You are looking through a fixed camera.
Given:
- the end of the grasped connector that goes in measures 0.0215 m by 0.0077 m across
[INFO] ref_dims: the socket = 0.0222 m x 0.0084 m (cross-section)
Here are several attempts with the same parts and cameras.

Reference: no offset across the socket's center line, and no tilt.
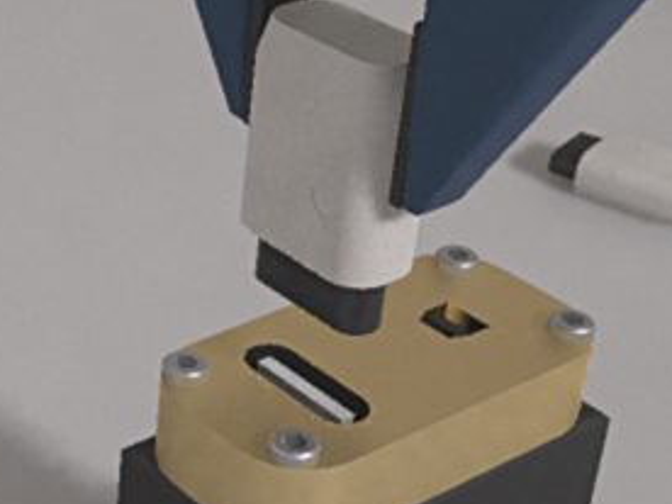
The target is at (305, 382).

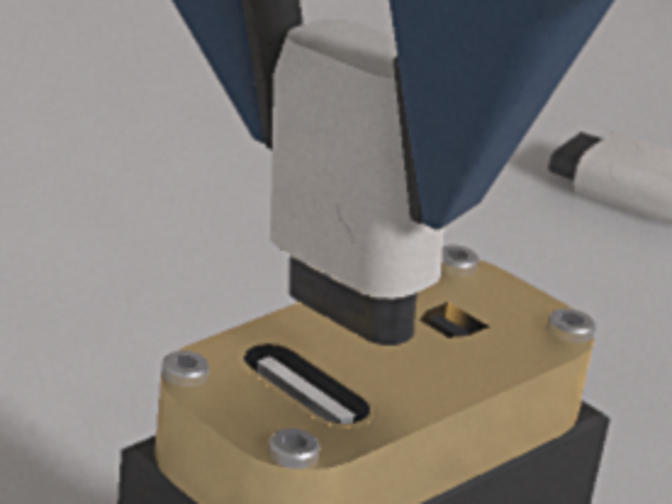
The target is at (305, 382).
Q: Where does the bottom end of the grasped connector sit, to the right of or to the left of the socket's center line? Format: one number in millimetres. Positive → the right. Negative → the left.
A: 4.8
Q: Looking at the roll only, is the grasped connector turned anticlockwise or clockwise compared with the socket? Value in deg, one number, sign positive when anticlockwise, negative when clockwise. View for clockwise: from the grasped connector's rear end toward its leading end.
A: 0
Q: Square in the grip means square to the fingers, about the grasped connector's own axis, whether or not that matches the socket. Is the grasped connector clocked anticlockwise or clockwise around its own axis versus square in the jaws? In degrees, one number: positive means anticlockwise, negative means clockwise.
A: 0
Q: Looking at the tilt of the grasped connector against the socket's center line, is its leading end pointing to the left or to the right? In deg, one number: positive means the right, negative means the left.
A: 4
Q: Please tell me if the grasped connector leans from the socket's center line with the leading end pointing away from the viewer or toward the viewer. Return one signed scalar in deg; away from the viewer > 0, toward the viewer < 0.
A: -1
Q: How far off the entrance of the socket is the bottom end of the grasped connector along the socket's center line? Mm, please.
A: 10.1 mm

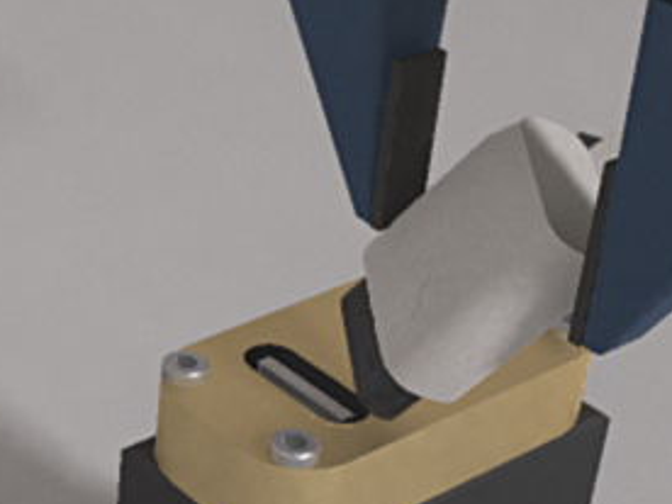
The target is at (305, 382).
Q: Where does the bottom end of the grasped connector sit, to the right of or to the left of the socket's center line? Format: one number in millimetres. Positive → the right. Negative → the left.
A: 8.2
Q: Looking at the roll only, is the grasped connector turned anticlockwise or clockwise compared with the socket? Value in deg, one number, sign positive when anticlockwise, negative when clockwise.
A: -28
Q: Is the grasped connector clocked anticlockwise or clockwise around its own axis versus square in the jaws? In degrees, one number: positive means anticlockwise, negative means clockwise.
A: -25
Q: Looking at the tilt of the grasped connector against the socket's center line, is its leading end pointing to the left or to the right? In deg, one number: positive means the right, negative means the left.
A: -31
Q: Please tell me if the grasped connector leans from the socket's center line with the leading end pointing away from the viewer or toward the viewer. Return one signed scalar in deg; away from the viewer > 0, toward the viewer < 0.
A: 13
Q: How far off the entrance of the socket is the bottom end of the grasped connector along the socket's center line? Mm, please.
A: 6.9 mm

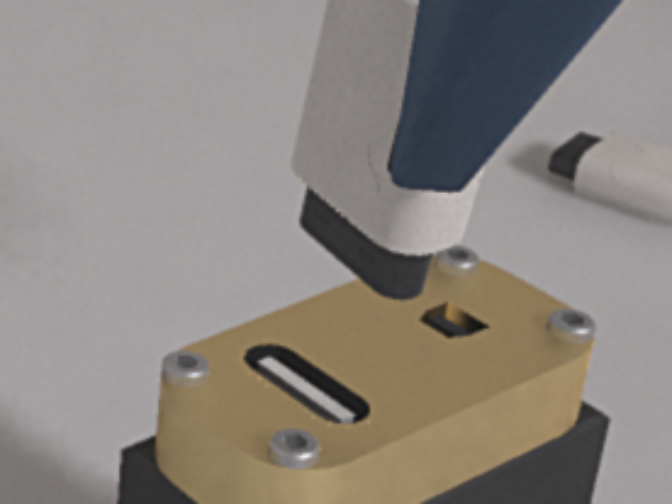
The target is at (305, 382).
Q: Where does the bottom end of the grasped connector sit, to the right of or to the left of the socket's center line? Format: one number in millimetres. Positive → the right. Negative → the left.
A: 4.9
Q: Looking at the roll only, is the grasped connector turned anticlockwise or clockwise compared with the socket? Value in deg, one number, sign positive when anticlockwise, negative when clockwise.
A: -4
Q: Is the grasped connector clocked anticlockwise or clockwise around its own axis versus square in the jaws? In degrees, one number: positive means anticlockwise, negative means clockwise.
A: 32
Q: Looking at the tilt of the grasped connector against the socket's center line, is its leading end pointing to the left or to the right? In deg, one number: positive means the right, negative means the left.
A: -5
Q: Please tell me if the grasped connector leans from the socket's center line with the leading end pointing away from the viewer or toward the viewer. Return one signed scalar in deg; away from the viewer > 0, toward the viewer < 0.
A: 5
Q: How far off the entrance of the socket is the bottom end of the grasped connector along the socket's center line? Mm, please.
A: 24.1 mm

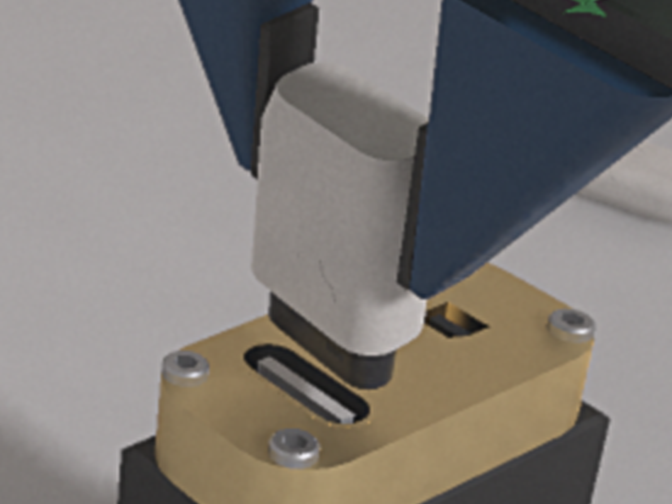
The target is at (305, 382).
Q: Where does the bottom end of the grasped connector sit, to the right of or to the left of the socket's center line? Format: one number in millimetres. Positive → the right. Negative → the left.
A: 2.5
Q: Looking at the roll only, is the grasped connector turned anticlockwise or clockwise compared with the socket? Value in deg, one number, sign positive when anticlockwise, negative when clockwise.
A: 0
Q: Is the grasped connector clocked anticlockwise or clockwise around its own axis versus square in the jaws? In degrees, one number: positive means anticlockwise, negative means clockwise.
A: 0
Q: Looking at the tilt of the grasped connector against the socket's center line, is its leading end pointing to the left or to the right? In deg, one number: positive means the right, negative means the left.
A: 1
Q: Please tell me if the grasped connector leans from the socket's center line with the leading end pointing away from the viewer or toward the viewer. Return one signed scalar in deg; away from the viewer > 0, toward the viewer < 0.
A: 11
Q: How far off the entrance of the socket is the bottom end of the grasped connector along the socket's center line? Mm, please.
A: 8.2 mm

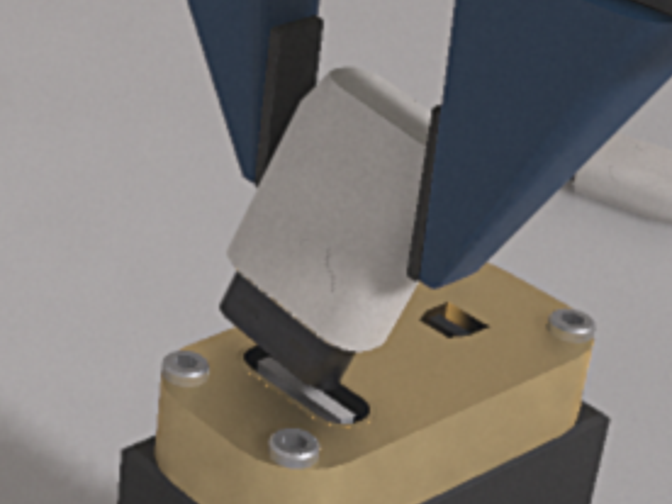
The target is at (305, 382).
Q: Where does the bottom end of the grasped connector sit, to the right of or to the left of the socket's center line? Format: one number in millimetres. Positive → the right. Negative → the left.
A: -4.6
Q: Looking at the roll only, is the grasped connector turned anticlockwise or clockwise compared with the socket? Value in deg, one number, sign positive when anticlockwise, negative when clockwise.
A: 9
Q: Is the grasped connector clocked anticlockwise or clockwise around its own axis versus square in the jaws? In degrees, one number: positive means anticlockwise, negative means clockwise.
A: 11
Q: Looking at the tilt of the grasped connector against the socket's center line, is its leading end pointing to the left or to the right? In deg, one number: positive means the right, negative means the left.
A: -18
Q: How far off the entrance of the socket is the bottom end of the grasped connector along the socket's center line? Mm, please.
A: 3.0 mm

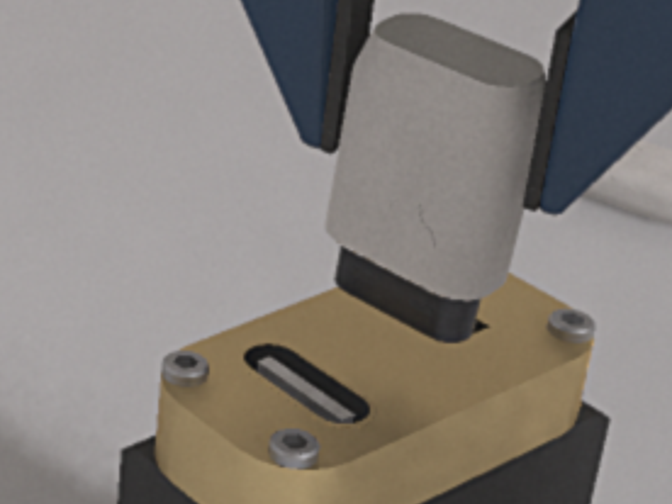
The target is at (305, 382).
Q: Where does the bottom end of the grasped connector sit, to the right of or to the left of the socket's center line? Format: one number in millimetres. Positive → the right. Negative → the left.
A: 11.7
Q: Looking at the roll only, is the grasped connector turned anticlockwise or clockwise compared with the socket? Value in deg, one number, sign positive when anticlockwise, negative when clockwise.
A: 10
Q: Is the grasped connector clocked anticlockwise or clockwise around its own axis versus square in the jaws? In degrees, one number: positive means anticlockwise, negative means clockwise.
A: -12
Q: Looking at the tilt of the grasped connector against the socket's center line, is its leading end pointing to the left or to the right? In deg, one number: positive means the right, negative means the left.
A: -3
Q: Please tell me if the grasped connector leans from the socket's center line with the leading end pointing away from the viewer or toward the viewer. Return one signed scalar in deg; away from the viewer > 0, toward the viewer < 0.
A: 3
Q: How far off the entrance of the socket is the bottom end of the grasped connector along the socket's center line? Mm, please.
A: 12.1 mm

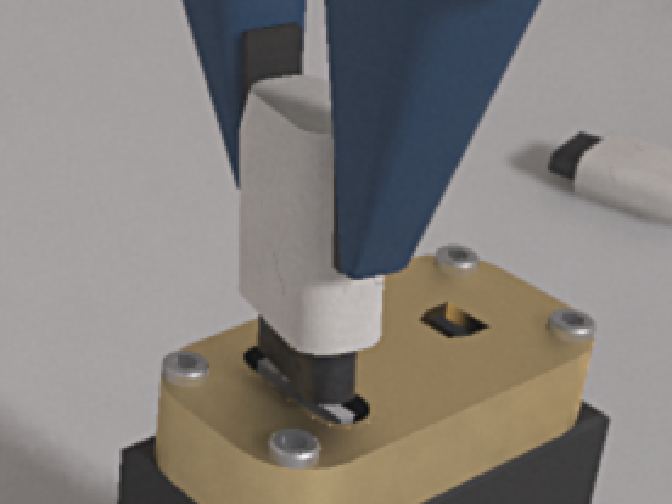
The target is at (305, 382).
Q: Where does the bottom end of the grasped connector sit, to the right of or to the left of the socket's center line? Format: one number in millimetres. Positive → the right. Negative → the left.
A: -0.3
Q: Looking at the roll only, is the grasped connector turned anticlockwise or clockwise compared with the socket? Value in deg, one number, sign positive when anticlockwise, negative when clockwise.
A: -18
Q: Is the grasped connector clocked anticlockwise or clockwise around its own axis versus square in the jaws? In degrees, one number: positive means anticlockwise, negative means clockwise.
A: 0
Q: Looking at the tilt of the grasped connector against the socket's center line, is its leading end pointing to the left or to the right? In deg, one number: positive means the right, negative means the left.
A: 5
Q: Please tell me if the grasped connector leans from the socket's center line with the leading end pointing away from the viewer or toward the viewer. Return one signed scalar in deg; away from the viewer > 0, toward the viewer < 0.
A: -4
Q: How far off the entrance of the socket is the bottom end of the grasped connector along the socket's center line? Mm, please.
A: 2.2 mm
